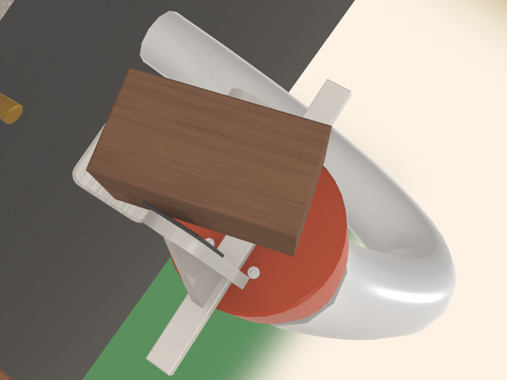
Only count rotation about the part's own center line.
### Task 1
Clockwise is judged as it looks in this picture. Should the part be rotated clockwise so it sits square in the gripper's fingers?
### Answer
yes
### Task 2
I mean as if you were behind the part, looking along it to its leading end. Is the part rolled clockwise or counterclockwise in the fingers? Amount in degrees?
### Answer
15 degrees clockwise
